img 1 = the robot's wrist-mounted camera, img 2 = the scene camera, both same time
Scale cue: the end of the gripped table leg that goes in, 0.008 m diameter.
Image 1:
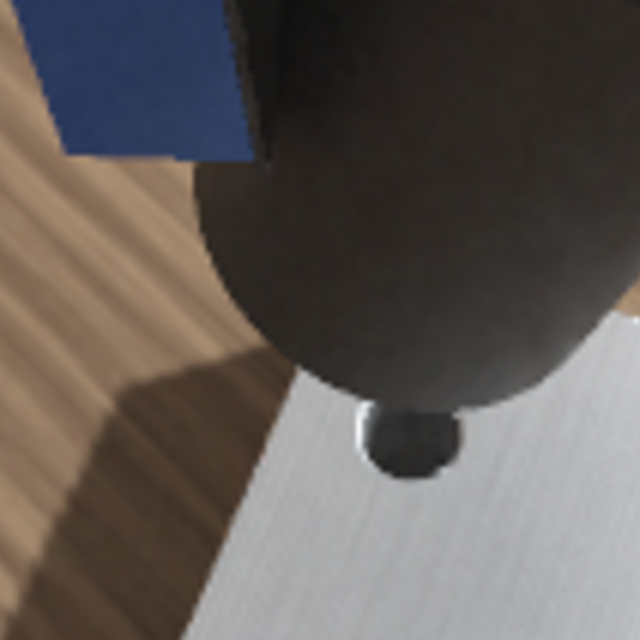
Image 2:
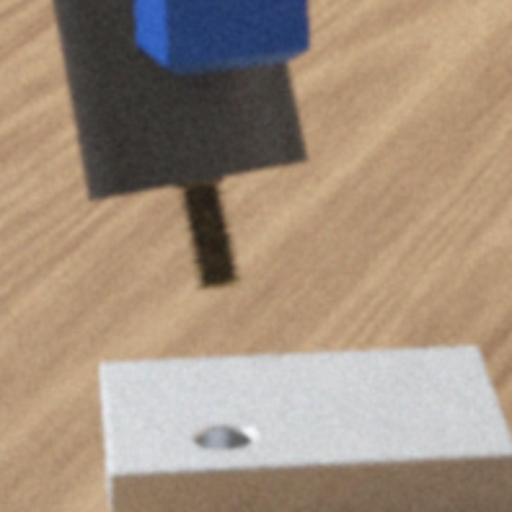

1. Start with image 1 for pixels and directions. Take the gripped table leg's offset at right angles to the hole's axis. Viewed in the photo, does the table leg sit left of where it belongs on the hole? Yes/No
Yes

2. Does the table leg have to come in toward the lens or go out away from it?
in

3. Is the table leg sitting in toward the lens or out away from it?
out

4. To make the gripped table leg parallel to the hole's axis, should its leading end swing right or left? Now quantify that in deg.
Right, 20°

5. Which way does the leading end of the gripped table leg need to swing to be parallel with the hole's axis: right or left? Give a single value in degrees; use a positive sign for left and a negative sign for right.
-20
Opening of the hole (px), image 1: (410, 429)
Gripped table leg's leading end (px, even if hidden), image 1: (346, 293)
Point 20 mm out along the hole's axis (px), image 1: (402, 343)
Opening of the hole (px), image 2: (223, 437)
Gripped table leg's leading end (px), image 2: (220, 287)
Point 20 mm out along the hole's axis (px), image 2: (219, 318)
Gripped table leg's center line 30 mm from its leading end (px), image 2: (181, 90)
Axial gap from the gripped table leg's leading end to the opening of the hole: 0.0268 m
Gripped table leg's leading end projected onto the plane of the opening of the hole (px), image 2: (226, 449)
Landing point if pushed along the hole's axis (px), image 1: (362, 413)

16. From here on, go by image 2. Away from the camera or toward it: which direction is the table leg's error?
Toward the camera.

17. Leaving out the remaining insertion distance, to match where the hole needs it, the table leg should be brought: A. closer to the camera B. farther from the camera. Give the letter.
B
